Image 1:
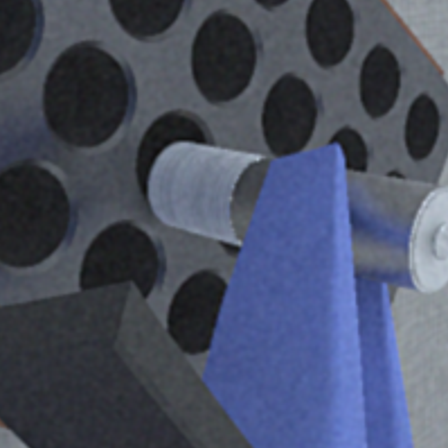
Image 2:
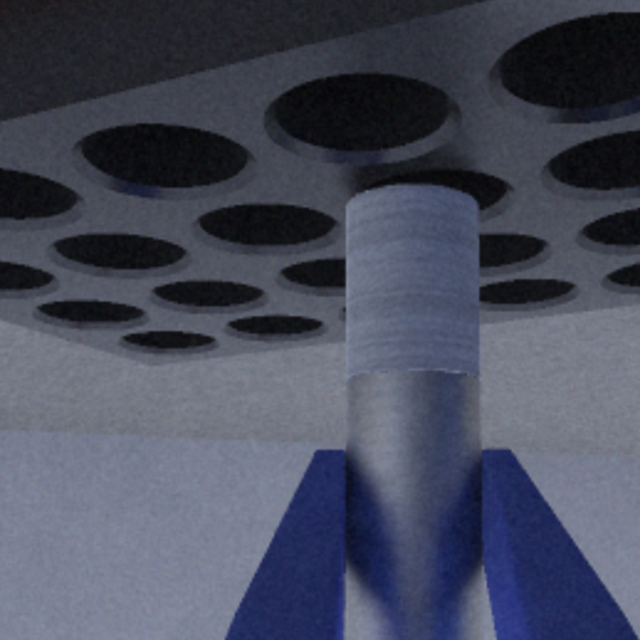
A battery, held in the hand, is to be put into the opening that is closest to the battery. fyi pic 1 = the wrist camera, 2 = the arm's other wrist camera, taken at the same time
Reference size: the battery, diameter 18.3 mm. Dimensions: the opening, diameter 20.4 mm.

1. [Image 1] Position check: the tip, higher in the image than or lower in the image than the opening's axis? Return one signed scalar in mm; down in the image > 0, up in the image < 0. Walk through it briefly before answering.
Tip at [179, 184], opening at [177, 161]
Gap along the axis ≈ 1.7 mm
Pushed straight in, it lands at [174, 183]
Its miss has a component of 21.6 px down in the image
Scale that way ≈ 4.59 px/mm
Offset = 21.6 / 4.59 = 4.7 mm
Final answer: +4.7
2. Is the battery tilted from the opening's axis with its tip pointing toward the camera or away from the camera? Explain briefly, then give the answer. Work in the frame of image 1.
Tip at [179, 184]
50 mm back along its center line: [367, 225]
If it were straight, that would be at [360, 225]
The difference has a component of 7.1 px away from the camera
At about 3.38 px/mm, that's 7.1 / 3.38 = 2.1 mm
Its rear end leans asin(2.1 / 50) = 2° that way, so its tip points toward the camera
Final answer: Toward
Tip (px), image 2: [411, 206]
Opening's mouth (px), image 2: [435, 202]
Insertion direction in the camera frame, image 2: [-0.03, -0.99, 0.12]
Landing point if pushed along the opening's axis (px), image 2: [411, 194]
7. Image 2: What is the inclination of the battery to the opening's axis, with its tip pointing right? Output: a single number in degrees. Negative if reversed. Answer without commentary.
+2
